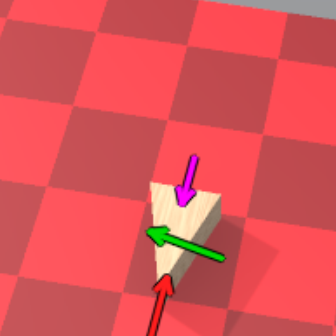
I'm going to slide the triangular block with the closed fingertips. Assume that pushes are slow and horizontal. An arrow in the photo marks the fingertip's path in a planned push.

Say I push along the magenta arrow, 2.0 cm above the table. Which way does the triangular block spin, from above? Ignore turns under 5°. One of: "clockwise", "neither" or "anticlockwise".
neither
